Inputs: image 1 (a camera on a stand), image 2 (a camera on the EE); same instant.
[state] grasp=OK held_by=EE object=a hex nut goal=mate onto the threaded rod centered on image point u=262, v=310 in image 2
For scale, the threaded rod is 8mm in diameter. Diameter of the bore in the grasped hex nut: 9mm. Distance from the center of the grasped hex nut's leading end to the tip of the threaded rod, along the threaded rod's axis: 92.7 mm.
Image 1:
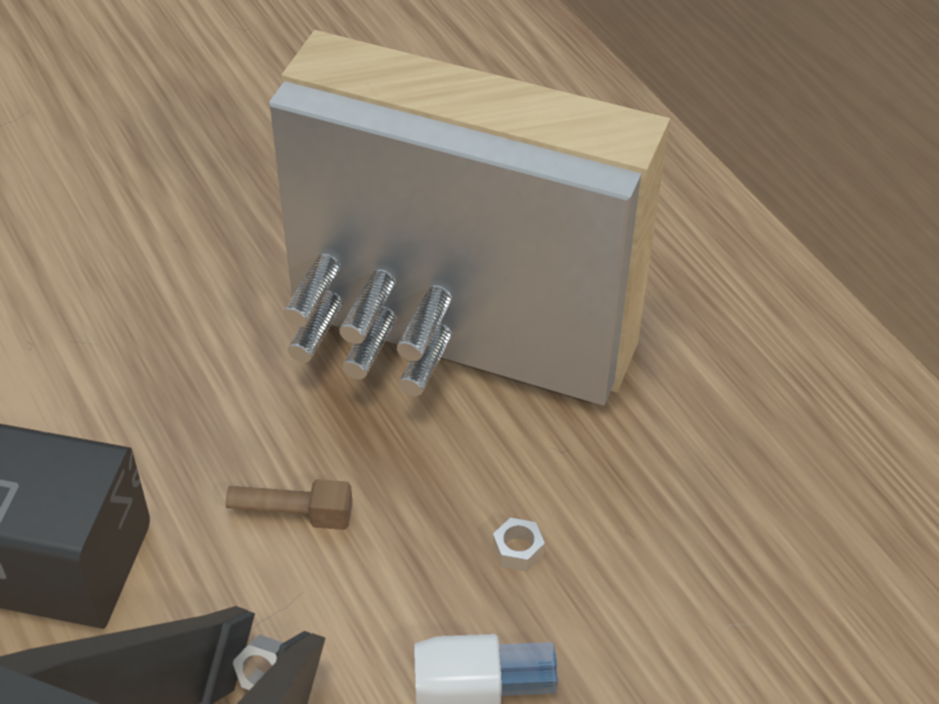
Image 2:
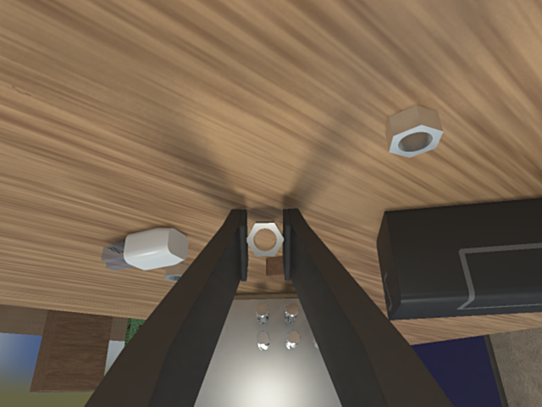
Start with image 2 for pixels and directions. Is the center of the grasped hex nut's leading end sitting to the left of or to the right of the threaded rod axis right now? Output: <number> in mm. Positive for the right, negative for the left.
2.2
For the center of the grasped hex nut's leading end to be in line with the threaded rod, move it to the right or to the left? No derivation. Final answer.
Left
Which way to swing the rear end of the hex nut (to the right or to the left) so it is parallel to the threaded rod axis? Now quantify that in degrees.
1 degree right
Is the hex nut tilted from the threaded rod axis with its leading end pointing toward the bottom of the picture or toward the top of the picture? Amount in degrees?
32 degrees up
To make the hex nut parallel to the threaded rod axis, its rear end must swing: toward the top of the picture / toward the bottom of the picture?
Up
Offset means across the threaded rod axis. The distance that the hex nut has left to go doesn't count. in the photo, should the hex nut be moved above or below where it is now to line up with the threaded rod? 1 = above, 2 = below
2
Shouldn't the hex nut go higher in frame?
No
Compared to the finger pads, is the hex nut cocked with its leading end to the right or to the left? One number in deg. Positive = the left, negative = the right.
-1
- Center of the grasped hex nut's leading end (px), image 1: (268, 658)
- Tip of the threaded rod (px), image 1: (409, 387)
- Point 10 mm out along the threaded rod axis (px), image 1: (397, 412)
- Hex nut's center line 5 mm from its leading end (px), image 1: (261, 667)
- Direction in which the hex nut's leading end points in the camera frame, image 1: [0.28, -0.26, 0.93]
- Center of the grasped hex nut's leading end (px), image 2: (265, 236)
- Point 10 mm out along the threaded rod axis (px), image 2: (262, 306)
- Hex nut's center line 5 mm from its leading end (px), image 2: (265, 239)
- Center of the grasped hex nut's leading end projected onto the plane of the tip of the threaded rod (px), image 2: (266, 294)
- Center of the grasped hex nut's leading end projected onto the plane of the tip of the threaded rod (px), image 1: (403, 405)
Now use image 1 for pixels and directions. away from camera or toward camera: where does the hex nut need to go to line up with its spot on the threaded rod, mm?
toward camera, 9.6 mm
